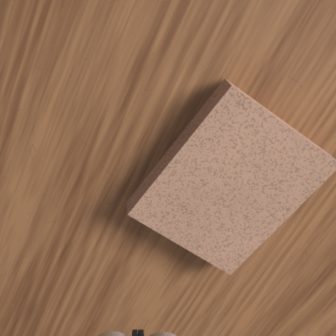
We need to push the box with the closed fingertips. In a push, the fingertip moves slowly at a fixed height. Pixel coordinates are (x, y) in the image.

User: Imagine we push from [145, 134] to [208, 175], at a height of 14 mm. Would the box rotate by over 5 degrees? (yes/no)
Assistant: no
